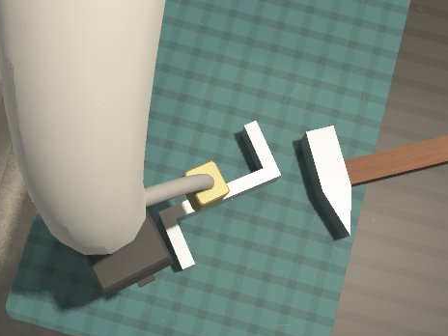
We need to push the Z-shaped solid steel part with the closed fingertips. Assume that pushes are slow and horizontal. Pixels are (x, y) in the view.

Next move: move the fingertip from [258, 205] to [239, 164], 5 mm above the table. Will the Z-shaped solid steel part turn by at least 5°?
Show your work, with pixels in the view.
In the view, it goes mostly up.
The center of mass is at [219, 196].
The push's line passes right of the center of mass.
Pushing up, right of the center of mass, turns it counterclockwise.
Answer: Yes.
